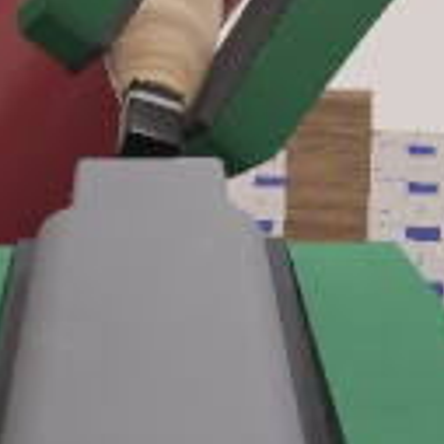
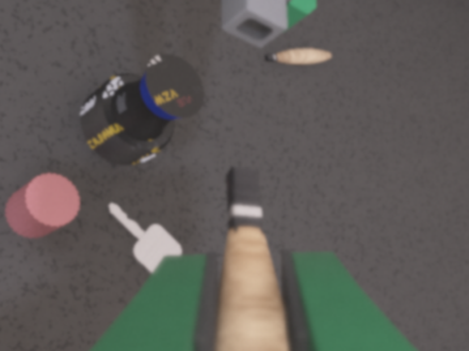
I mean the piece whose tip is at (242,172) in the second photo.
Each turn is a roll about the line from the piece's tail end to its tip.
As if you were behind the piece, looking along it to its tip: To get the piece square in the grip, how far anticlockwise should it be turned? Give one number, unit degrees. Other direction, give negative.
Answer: 20
